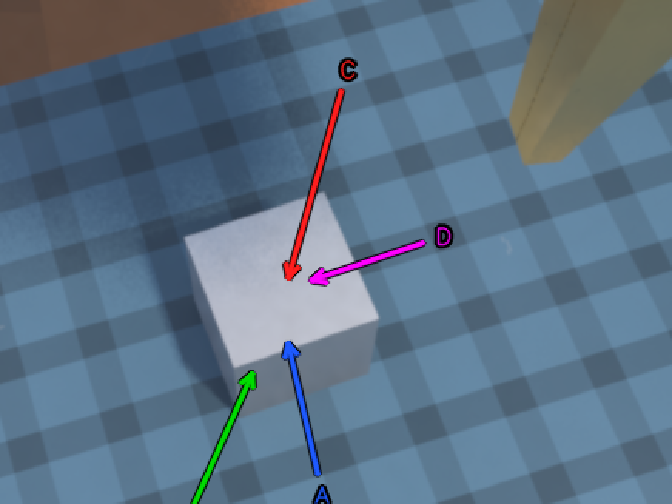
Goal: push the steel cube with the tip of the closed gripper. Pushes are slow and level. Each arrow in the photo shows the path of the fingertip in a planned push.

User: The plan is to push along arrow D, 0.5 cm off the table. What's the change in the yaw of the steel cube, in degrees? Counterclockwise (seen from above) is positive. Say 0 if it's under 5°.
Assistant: 7
